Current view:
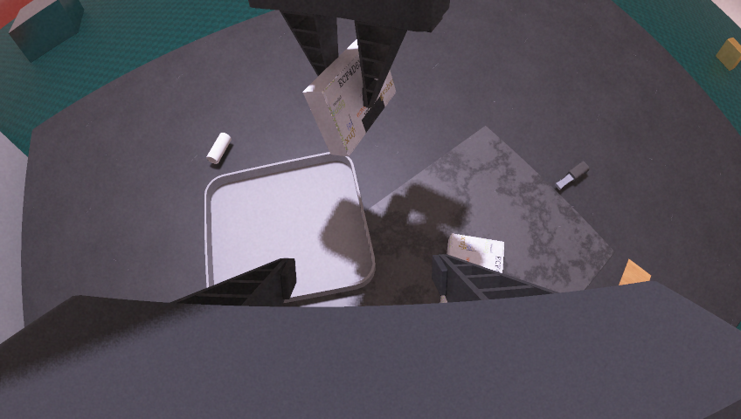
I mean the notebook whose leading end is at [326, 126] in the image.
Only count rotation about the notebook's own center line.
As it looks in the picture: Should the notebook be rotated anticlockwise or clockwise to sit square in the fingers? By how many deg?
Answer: 15° clockwise

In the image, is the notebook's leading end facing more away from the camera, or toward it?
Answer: Toward
